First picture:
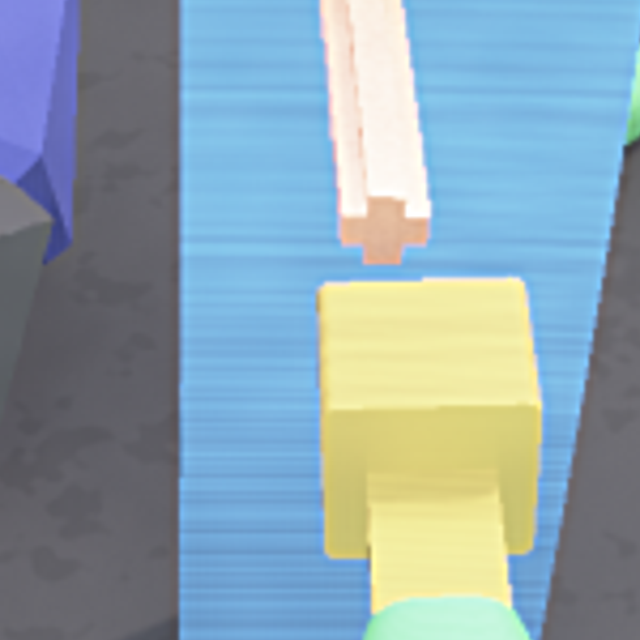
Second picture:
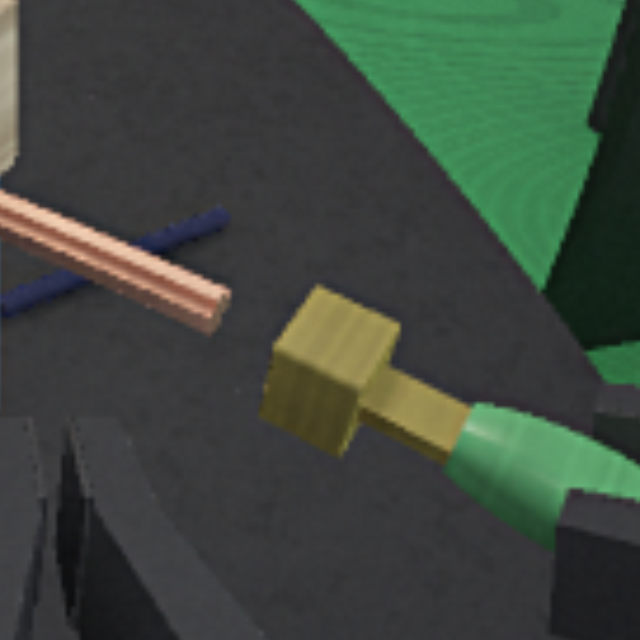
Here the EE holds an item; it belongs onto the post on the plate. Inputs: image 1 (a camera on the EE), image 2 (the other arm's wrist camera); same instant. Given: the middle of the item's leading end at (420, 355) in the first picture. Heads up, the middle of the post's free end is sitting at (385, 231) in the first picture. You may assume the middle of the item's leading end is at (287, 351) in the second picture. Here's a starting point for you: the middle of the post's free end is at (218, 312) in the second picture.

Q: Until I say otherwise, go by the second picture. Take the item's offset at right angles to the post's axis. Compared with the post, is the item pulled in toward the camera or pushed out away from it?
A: Pushed out
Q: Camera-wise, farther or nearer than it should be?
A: Farther
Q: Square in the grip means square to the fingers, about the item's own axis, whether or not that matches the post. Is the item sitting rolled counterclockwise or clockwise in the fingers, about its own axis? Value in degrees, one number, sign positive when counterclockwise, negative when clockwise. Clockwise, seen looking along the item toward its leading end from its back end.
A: +3.7
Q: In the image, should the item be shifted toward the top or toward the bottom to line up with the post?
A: Toward the top
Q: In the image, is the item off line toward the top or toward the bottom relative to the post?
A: Toward the bottom
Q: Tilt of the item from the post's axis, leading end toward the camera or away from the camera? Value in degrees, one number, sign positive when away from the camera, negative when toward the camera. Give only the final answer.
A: +0.7
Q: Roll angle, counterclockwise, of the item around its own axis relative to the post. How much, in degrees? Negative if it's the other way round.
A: +3.7
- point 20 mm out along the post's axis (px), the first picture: (401, 390)
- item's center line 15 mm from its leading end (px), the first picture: (430, 484)
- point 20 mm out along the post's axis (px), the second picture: (330, 365)
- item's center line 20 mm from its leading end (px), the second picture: (398, 406)
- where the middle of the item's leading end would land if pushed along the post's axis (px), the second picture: (221, 320)
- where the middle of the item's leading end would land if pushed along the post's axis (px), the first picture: (409, 262)
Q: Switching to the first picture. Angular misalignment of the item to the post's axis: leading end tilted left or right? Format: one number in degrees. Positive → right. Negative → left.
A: +1.0
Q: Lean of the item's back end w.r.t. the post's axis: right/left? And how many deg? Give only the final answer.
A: left, 1.0°
